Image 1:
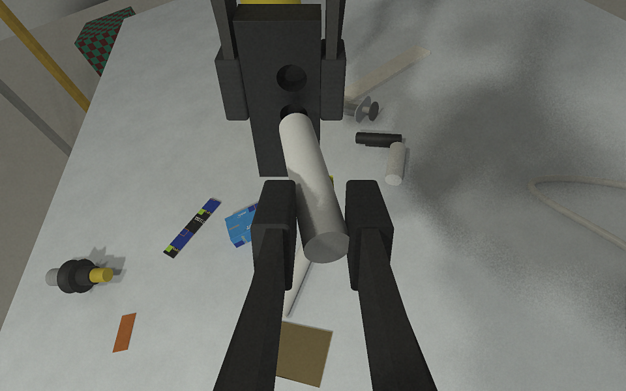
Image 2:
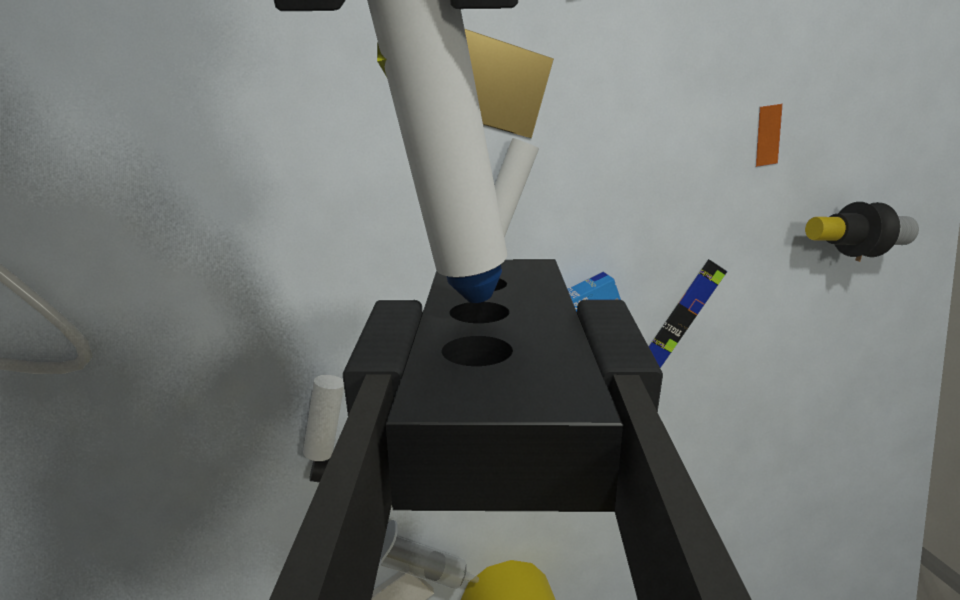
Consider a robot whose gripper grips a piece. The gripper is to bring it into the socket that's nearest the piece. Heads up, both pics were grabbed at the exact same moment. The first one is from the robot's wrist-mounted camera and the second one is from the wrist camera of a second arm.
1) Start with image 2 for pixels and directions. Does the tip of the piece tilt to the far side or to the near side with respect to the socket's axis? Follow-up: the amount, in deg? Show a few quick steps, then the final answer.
If it were straight, the piece would be seen about 70° from end-on
It's seen about 64° from end-on
Its rear end leans 70 - 64 = 6° to the near side, so its tip points to the far side
Final answer: 6° to the far side
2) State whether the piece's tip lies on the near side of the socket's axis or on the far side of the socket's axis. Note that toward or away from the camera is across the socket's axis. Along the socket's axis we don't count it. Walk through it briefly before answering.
Image 2: tip at [479, 296], socket at [479, 311]
Image 1: tip at [293, 118], socket at [293, 115]
Let g be the gap along the axis, d the offset away from image 2's camera, and s the offset to the right in image 2
s ≈ 0.0 mm
In image 2 it looks 3.3 mm out along the axis: 0.93 g + 0.36 d = 3.3
In image 1 it looks 1.2 mm out along the axis: 0.61 g + 0.79 d + 0.1 s = 1.2
Solving: g = 4.2 mm, d = -1.7 mm
Final answer: near side
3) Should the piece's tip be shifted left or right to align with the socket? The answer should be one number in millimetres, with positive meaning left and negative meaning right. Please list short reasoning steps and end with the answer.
Tip at [479, 296], socket at [479, 311]
Gap along the axis ≈ 4.2 mm
Pushed straight in, it lands at [479, 314]
Its miss has a component of 0.2 px right
Scale that way ≈ 4.47 px/mm
Offset = 0.2 / 4.47 = 0.0 mm
Final answer: 0.0
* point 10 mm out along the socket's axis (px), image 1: [292, 128]
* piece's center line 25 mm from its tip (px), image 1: [301, 148]
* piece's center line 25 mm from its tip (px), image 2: [454, 186]
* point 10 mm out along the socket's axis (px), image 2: [479, 269]
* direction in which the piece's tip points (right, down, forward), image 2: [0.20, 0.88, 0.44]
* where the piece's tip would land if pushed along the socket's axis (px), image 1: [293, 112]
